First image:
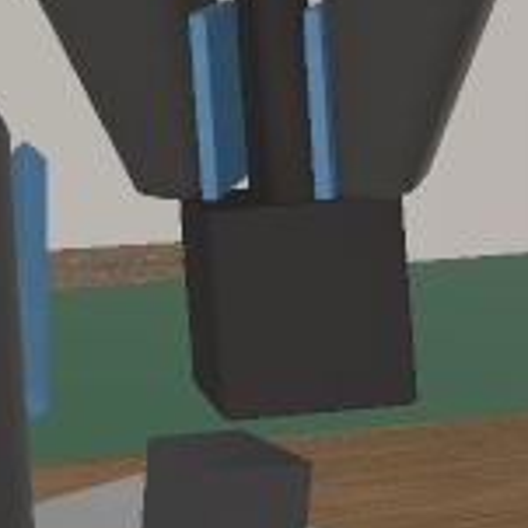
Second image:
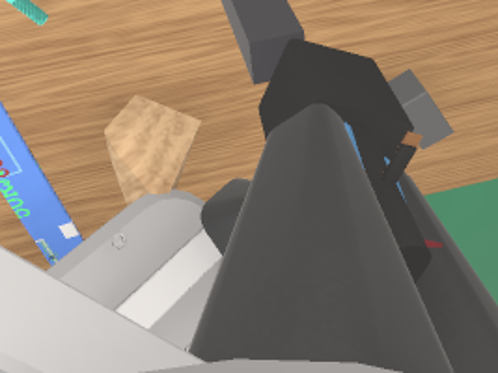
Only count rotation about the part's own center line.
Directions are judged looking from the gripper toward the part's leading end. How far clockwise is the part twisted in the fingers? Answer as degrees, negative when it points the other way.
-27.4
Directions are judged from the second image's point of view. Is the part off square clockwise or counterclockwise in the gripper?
counterclockwise
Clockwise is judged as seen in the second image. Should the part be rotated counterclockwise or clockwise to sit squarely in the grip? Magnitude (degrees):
27.4 degrees clockwise
